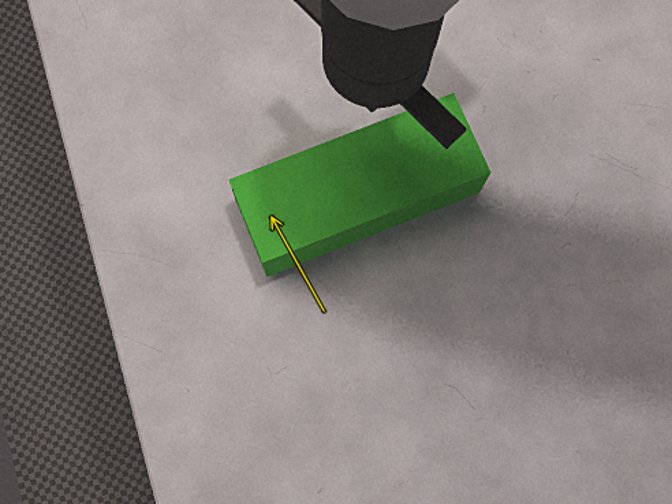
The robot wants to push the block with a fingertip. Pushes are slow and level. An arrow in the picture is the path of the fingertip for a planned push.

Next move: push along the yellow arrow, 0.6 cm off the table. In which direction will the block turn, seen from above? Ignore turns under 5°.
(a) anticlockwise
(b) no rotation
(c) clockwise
c
